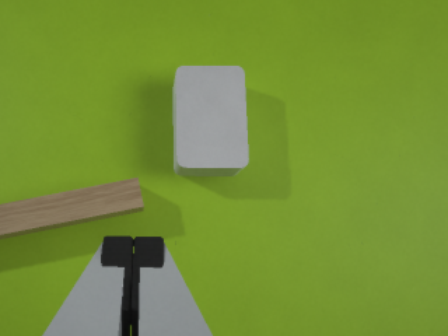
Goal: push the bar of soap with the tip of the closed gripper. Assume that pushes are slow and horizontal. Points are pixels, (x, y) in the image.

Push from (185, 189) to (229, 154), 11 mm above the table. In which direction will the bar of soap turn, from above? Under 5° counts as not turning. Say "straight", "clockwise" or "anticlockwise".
anticlockwise
